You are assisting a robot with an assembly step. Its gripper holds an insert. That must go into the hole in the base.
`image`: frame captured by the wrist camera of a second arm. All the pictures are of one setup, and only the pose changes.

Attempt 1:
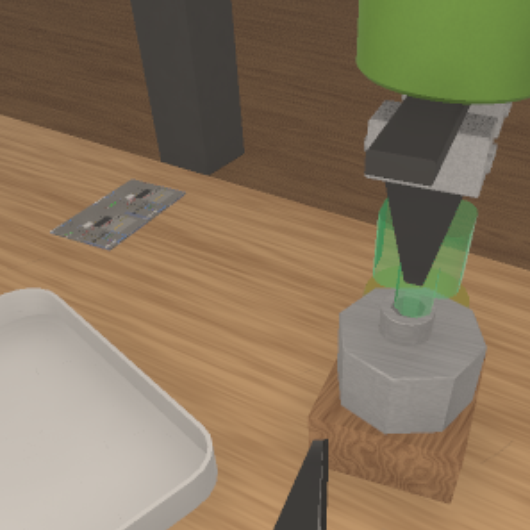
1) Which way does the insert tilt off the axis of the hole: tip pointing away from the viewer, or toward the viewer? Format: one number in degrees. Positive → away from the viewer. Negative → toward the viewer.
1
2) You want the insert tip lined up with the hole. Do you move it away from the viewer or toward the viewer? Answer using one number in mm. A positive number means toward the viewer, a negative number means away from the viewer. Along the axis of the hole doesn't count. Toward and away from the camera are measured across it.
-27.2
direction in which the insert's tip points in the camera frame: [-0.05, 0.71, 0.70]

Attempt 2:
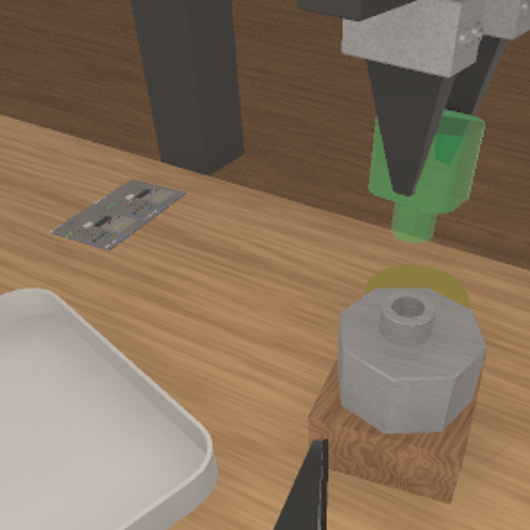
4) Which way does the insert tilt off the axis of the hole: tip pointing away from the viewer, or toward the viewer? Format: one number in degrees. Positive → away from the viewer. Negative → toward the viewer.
-5
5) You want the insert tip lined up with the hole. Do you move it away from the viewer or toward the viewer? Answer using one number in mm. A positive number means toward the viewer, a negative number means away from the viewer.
-19.7
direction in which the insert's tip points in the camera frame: [-0.08, 0.77, 0.63]

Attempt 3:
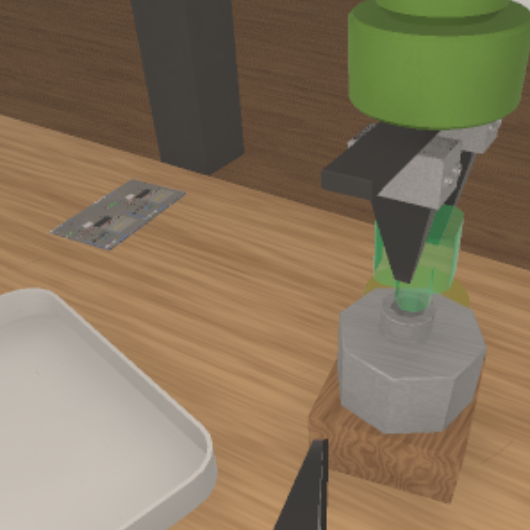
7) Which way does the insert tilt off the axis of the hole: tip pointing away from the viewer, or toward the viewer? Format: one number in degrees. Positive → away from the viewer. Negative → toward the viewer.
1
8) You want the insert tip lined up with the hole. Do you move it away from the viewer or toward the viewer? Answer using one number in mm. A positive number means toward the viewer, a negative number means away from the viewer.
-4.4
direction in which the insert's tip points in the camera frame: [0.01, 0.72, 0.70]

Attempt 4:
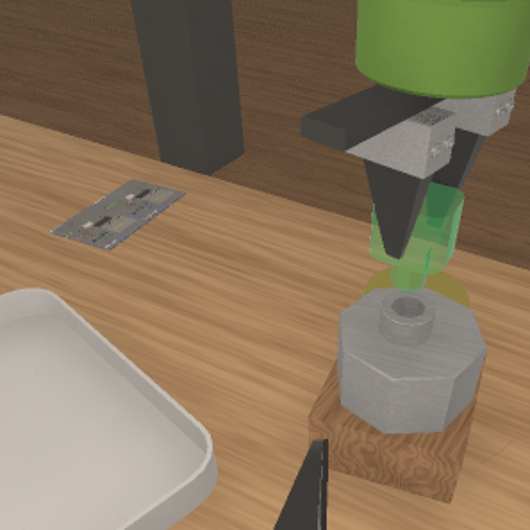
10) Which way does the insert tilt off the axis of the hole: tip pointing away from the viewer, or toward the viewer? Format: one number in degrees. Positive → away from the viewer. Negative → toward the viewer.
1
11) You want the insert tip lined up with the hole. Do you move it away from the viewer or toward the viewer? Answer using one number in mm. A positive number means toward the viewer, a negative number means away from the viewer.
0.4
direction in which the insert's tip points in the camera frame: [-0.04, 0.72, 0.70]

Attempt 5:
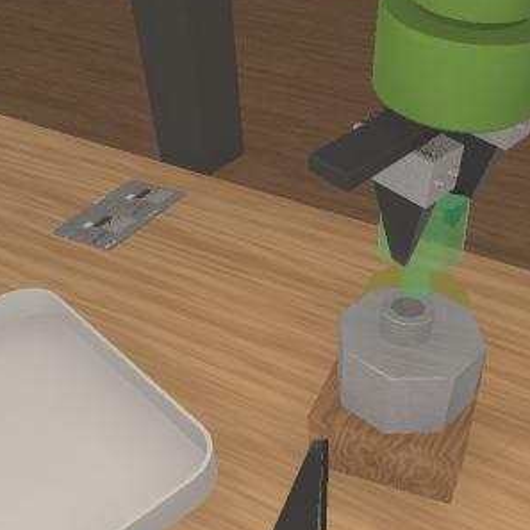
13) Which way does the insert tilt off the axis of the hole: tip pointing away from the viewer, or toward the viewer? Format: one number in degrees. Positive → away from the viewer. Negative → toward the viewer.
-13
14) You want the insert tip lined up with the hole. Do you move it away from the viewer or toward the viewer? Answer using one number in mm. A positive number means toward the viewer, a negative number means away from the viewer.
-0.8
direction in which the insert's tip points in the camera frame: [-0.03, 0.86, 0.50]

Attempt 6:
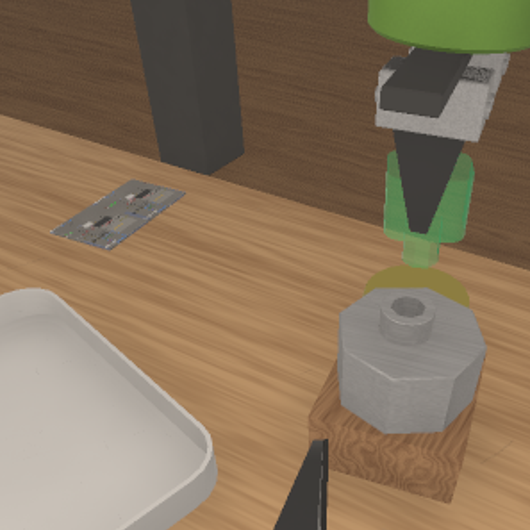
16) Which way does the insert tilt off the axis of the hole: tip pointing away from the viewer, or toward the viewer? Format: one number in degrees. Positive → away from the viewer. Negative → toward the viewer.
0
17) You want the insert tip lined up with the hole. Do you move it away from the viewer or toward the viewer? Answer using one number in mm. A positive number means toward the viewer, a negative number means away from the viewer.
1.5
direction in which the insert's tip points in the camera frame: [-0.01, 0.73, 0.68]

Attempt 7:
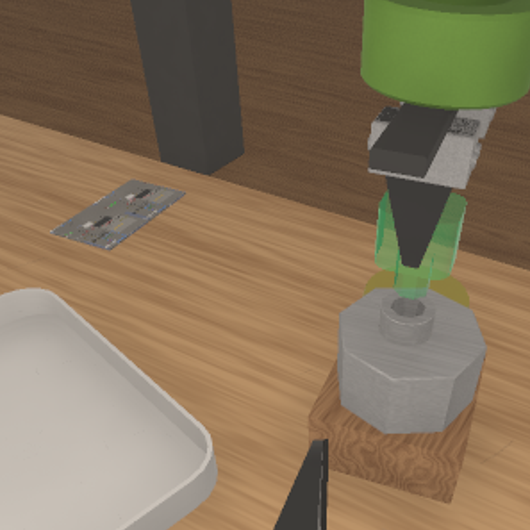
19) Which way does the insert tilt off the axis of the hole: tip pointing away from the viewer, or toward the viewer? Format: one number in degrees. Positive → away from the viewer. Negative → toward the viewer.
0
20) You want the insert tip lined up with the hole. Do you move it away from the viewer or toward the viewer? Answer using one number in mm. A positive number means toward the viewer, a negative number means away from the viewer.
0.0
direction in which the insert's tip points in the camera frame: [-0.04, 0.72, 0.69]

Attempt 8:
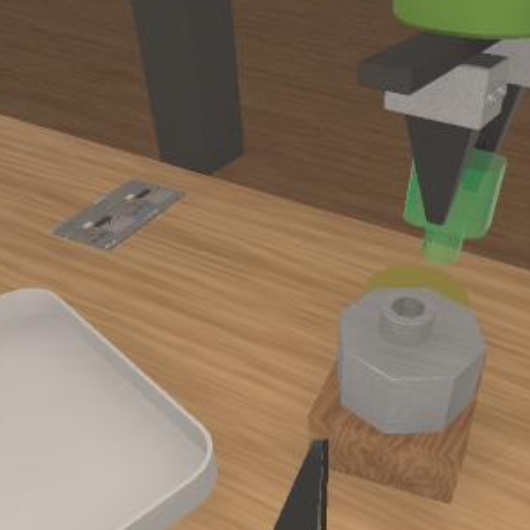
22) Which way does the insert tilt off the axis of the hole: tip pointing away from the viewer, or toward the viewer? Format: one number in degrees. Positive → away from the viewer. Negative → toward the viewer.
-7
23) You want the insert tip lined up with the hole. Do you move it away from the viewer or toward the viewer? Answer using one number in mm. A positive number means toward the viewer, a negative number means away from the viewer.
-1.5
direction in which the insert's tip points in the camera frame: [-0.10, 0.80, 0.60]
